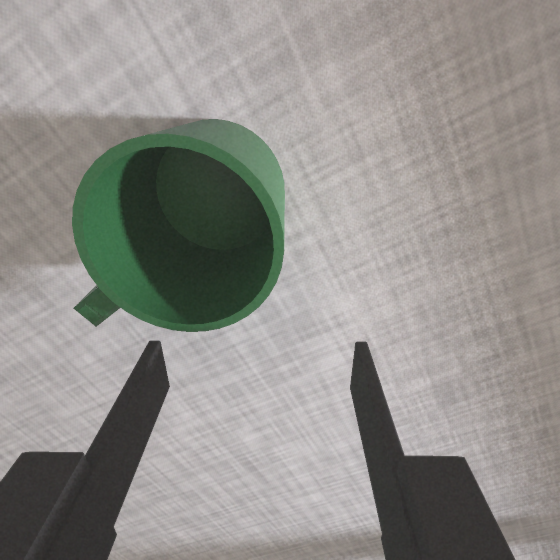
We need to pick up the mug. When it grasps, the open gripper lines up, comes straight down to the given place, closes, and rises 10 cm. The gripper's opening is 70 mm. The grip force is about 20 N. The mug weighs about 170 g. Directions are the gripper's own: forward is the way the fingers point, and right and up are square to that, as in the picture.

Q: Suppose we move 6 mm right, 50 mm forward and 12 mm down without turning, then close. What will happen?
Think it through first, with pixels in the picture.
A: Open fingertips: (211, 316) and (346, 317)
Their height above the table: 34 mm
Way in: clear.
Between the pads: nothing. They close 10 mm to the side of it.
Answer: The fingers miss it, and close on air.

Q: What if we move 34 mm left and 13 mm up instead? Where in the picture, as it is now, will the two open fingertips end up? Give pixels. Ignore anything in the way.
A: (67, 336) and (260, 337)

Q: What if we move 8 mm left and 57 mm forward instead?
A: (184, 290) and (319, 291)

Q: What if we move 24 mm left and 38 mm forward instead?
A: (140, 309) and (288, 310)

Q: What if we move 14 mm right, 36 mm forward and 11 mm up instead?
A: (216, 292) and (371, 292)

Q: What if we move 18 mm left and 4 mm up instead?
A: (116, 356) and (304, 357)

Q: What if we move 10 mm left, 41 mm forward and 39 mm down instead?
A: (181, 368) and (313, 368)

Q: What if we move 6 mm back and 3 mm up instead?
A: (159, 368) and (355, 369)

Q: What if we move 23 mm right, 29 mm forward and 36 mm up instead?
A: (230, 245) and (405, 245)
